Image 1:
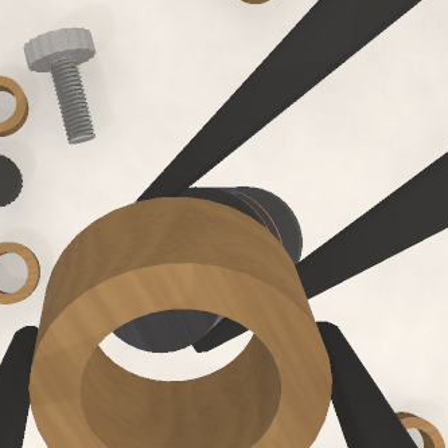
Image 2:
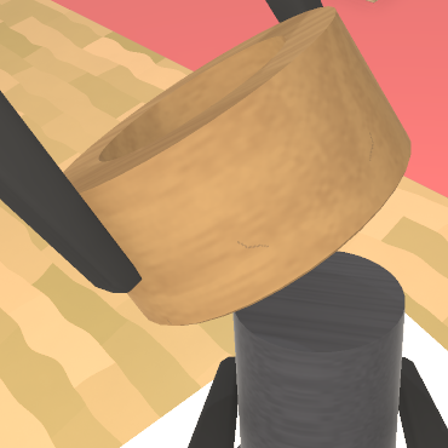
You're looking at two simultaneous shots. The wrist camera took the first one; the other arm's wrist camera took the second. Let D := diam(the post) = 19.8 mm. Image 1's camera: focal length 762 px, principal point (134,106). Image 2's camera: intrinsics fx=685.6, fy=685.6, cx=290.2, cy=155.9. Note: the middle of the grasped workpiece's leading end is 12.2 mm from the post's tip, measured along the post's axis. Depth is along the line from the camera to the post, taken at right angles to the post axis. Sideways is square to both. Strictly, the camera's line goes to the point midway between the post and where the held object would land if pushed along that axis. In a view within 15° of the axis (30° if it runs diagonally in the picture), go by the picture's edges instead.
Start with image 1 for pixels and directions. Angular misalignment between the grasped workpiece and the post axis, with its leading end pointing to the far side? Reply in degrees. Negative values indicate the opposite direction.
1

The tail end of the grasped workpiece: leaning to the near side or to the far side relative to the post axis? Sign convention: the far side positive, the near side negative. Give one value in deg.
-1

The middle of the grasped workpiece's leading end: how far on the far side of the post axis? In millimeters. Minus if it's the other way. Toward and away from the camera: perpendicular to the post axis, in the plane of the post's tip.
-4

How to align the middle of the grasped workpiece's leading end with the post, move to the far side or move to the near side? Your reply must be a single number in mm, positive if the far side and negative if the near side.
4

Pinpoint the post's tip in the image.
(156,281)

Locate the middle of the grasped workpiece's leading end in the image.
(173,311)

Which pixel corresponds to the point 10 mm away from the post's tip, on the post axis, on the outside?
(136,290)

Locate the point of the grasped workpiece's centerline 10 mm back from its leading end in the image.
(177,363)

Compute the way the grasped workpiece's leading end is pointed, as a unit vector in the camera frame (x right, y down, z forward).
[0.00, -0.34, 0.94]

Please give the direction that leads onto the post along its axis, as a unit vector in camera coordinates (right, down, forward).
[0.28, 0.10, 0.95]

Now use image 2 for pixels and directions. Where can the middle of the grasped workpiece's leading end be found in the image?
(272,215)

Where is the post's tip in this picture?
(318,295)

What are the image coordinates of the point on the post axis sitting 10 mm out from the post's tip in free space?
(318,218)

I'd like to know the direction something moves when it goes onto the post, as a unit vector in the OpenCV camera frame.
[0.01, 0.91, 0.41]

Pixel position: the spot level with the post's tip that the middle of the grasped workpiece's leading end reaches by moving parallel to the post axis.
(275,312)

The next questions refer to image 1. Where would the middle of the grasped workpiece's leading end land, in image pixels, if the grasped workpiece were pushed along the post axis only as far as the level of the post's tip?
(193,298)

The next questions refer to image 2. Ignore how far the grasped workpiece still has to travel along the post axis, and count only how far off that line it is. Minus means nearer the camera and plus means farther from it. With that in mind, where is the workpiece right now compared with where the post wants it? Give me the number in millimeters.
-3 mm

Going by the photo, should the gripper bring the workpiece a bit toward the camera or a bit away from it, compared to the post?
A bit away from the camera, 3 mm.

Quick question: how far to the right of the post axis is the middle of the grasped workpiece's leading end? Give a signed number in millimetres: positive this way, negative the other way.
-5

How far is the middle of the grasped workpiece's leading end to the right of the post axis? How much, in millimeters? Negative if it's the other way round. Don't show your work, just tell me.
-5
